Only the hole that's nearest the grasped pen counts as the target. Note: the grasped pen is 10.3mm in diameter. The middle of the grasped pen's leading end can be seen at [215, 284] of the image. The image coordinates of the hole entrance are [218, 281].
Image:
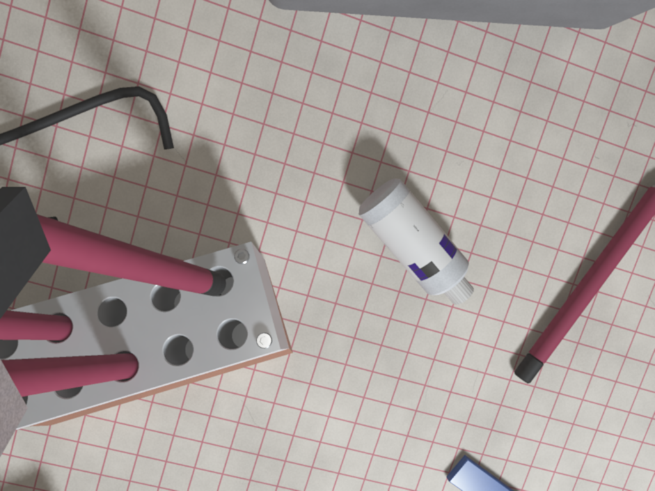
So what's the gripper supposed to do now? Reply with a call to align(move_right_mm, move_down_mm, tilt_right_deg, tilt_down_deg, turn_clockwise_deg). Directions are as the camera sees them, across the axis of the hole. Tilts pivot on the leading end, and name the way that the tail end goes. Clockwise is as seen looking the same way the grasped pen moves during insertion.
align(0.5, -1.7, 10, -1, 0)
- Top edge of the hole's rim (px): [219, 266]
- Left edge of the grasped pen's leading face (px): [206, 284]
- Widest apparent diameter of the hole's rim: 29 px
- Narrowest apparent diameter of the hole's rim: 28 px
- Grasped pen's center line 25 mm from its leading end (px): [189, 277]
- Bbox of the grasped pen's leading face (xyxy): [206, 274, 224, 294]
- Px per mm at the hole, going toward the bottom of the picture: 2.3
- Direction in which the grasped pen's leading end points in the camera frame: [0.18, 0.18, 0.97]
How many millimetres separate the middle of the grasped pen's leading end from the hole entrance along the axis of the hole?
Hard to tell from nearly end-on: about 0 to 10 mm. A side view would settle it.
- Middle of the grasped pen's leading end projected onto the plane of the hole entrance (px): [217, 285]
